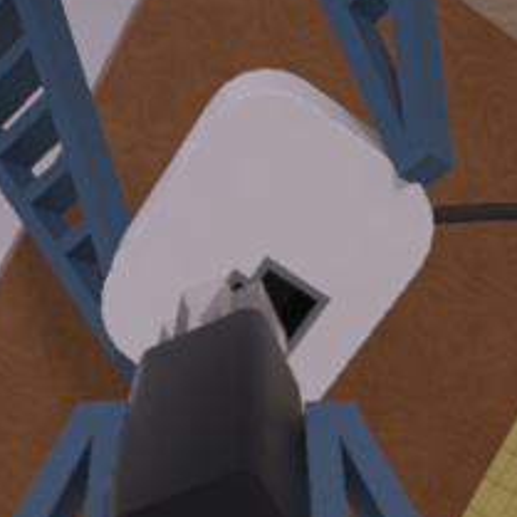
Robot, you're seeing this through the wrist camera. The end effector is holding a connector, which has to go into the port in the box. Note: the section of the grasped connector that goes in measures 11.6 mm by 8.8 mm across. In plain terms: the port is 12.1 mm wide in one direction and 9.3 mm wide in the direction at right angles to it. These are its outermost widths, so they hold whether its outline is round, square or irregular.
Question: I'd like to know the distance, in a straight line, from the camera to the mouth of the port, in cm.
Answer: 14.8 cm
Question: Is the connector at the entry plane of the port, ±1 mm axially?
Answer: no
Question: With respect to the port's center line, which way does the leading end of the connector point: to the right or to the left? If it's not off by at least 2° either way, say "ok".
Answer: ok
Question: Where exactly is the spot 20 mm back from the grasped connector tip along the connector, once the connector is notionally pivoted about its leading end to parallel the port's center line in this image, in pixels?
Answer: [218, 397]
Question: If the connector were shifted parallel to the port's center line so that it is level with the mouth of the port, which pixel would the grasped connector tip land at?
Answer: [226, 298]
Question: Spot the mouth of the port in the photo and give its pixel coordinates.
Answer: [264, 325]
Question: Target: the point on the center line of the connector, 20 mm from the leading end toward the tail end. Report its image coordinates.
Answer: [218, 397]
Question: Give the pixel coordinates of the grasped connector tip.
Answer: [223, 327]
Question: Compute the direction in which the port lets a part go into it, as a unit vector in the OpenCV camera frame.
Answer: [0.02, -0.43, 0.90]
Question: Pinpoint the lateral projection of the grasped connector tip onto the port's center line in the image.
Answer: [264, 356]
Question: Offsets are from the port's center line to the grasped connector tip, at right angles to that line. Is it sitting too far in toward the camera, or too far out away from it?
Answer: Too far in toward the camera
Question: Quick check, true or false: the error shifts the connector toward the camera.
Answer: True
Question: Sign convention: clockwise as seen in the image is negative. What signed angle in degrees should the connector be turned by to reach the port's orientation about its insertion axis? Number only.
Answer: 32
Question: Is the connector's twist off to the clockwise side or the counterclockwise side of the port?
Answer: clockwise
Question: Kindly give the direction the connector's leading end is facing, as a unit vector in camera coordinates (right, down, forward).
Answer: [0.02, -0.43, 0.90]
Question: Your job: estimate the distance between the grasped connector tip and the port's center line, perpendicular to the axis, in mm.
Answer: 5.6
